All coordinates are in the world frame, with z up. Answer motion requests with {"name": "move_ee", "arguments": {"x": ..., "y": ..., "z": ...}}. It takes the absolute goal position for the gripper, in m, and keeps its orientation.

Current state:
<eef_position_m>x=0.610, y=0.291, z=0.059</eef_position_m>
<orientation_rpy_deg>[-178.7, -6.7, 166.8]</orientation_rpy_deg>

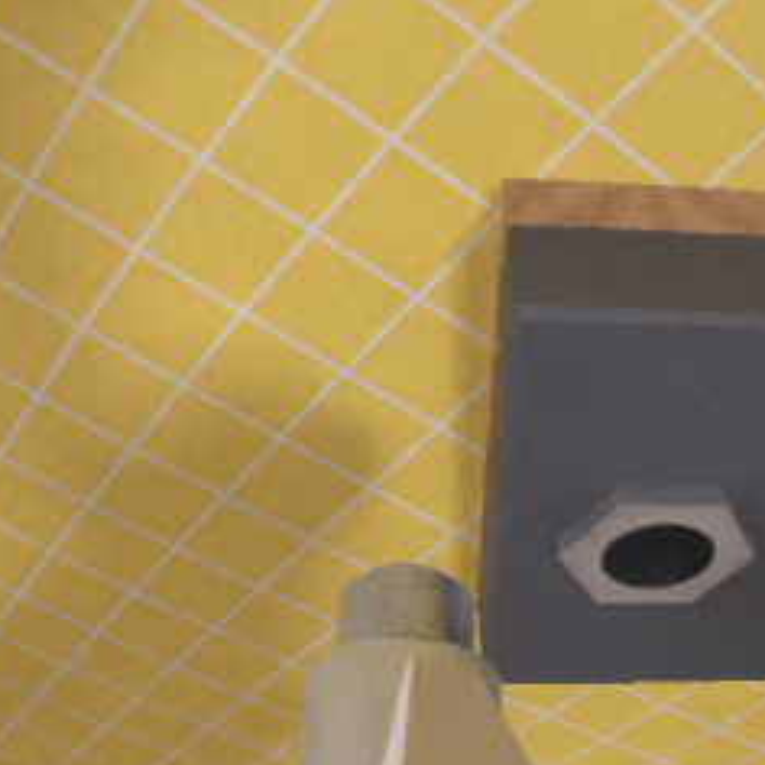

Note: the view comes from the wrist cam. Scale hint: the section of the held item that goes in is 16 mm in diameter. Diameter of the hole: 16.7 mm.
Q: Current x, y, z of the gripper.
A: x=0.610, y=0.291, z=0.059

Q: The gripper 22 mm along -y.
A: {"name": "move_ee", "arguments": {"x": 0.610, "y": 0.269, "z": 0.059}}
